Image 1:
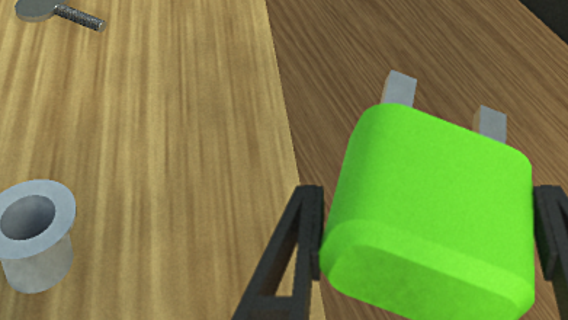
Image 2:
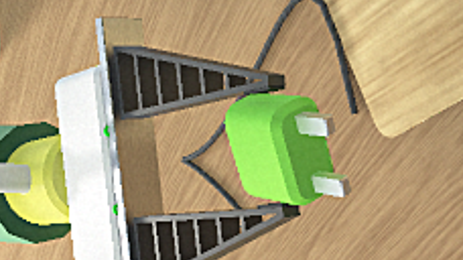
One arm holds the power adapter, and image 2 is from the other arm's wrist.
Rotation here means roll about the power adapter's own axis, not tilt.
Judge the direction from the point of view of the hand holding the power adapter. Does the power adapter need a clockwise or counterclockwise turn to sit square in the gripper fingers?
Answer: Counterclockwise
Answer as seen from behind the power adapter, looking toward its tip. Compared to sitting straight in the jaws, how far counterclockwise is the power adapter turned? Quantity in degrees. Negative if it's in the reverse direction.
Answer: -19
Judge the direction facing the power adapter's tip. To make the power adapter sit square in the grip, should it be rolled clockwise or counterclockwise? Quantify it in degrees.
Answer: Clockwise, 19 degrees
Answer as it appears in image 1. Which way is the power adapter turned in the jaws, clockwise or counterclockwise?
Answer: Clockwise
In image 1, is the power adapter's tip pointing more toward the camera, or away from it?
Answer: Away
